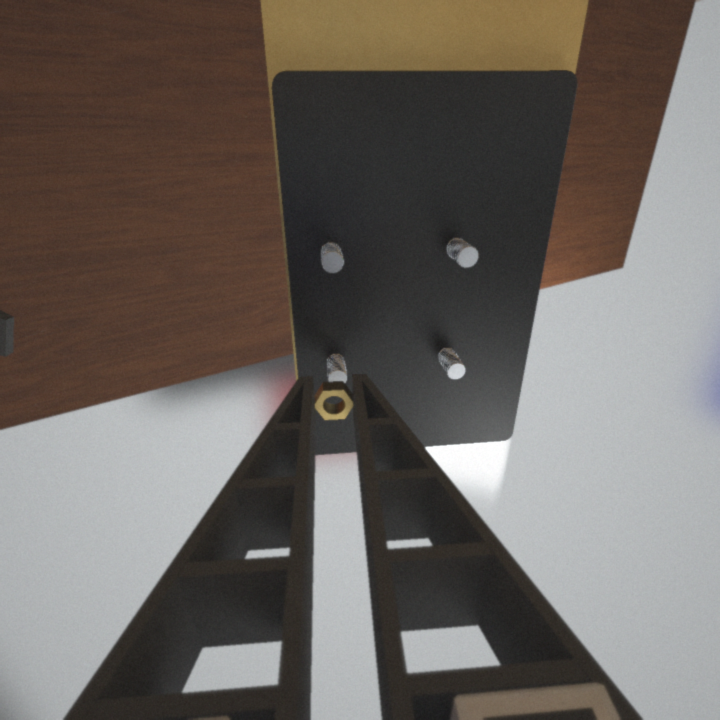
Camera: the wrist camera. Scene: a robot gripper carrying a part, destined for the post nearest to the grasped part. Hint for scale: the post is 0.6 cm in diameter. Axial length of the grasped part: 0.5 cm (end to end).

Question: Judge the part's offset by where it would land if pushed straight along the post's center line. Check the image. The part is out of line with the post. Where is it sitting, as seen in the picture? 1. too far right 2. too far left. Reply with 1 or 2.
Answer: 2
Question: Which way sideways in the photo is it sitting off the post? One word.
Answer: left
